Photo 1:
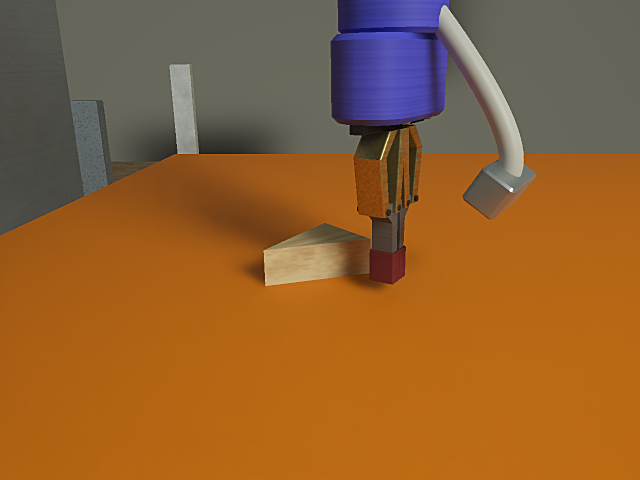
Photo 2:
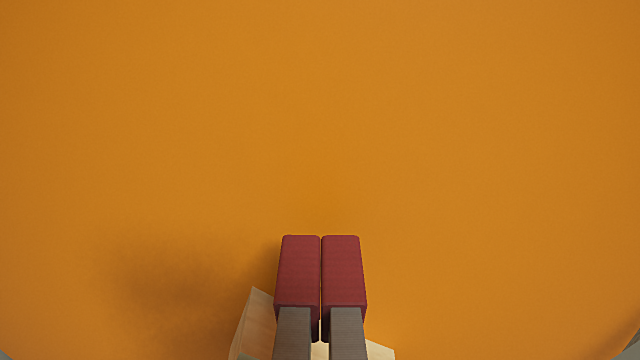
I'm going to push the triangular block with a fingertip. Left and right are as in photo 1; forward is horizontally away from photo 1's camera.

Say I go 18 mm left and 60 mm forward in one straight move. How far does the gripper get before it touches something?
About 25 mm
